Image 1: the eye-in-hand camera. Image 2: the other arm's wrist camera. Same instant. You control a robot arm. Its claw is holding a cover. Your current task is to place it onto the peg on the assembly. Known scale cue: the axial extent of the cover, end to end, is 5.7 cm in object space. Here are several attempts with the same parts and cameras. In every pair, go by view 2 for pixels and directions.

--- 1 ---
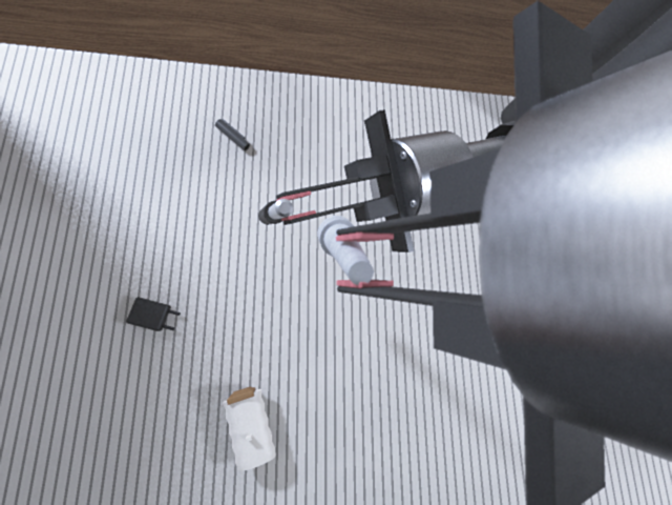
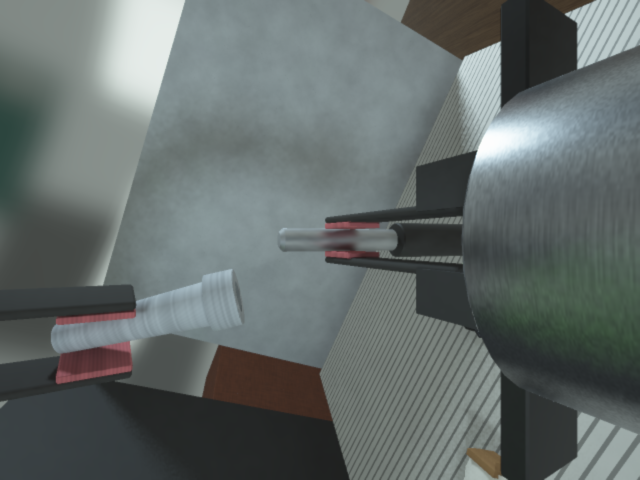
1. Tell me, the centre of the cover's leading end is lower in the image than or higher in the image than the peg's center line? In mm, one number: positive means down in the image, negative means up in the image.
22
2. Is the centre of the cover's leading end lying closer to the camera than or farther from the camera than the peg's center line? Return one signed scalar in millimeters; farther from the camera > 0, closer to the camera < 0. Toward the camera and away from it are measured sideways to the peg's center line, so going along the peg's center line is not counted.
-19
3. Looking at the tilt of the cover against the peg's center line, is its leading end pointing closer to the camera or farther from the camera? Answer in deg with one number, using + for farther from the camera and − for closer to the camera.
-10
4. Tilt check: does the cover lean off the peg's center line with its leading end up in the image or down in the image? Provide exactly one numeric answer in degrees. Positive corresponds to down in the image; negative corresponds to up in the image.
-11
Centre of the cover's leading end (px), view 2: (238,296)

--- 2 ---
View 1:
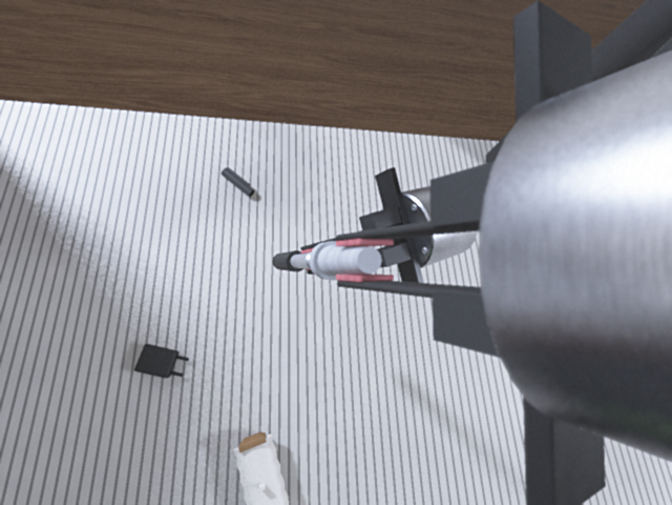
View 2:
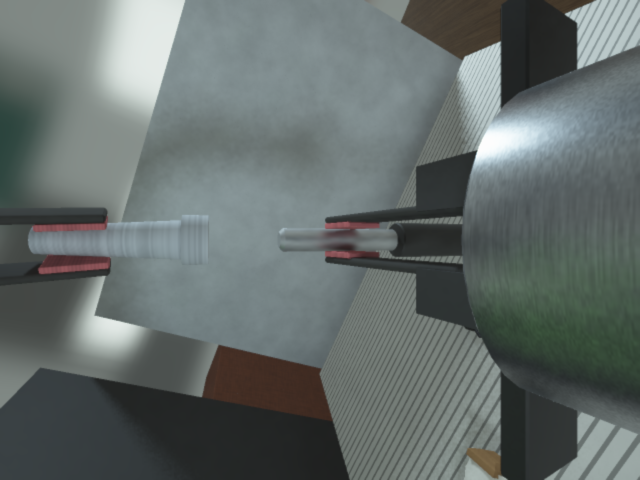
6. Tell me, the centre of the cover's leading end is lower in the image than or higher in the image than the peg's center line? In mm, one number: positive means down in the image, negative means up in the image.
0
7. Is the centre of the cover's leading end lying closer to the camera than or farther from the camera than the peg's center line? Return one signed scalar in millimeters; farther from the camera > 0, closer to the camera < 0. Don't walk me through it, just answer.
0
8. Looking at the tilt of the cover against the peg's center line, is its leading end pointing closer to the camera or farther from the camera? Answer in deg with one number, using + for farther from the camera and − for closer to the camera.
0
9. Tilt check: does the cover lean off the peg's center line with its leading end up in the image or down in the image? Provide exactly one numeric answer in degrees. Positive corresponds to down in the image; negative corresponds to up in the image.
0
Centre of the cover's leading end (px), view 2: (209,239)
